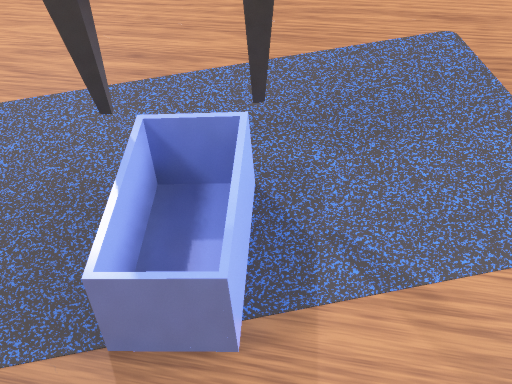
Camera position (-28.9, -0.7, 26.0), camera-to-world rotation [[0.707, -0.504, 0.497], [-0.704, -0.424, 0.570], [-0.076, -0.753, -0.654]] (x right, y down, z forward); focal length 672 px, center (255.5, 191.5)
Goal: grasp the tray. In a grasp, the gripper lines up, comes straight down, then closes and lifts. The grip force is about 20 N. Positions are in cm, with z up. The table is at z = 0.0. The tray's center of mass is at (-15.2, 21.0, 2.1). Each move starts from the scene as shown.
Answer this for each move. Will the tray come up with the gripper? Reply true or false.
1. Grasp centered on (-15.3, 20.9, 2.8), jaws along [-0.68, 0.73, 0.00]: true
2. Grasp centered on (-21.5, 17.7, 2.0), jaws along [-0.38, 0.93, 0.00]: false
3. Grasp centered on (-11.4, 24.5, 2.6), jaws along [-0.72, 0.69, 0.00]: true
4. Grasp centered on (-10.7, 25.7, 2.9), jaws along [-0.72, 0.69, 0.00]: false
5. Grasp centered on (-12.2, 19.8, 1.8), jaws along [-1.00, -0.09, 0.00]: true
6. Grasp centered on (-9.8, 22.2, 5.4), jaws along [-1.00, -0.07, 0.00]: false
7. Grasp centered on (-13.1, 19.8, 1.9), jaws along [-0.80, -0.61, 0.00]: false
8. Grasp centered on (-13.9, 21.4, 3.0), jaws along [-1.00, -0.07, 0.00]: false
